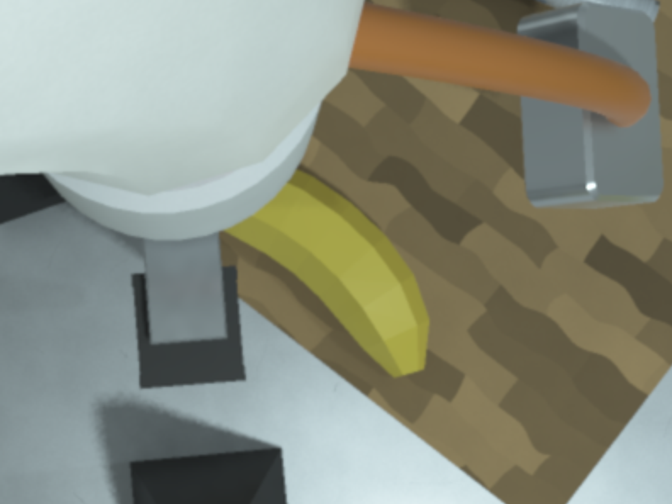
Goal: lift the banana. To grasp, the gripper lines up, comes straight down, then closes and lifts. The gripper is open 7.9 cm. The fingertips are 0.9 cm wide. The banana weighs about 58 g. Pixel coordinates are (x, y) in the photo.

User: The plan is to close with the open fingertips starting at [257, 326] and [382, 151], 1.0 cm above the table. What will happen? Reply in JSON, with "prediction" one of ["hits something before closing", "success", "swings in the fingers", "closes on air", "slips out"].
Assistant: {"prediction": "success"}
